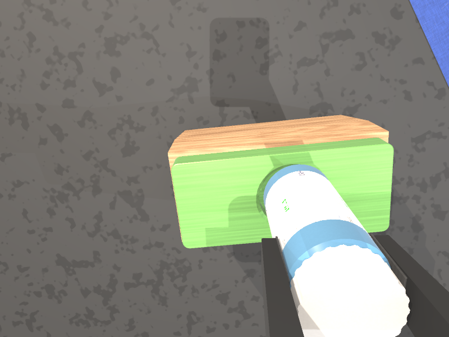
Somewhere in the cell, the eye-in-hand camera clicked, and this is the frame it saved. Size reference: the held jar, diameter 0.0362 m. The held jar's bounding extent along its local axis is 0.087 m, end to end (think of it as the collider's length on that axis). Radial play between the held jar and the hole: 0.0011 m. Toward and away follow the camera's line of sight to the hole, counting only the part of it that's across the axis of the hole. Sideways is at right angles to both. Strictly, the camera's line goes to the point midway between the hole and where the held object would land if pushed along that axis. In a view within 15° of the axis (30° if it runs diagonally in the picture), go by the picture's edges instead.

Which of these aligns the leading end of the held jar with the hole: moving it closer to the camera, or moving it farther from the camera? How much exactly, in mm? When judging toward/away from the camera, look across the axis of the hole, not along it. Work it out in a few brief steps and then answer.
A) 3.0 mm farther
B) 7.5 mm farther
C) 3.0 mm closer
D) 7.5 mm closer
Leading end at (296, 194), hole at (292, 198)
Gap along the axis ≈ 13.3 mm
Pushed straight in, it lands at (292, 185)
Its miss has a component of 11.9 px closer to the camera
Scale that way ≈ 1.58 px/mm
Offset = 11.9 / 1.58 = 7.5 mm
So: B
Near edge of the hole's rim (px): (279, 170)
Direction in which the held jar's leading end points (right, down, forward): [0.00, -0.35, 0.94]
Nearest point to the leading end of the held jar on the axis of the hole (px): (296, 208)
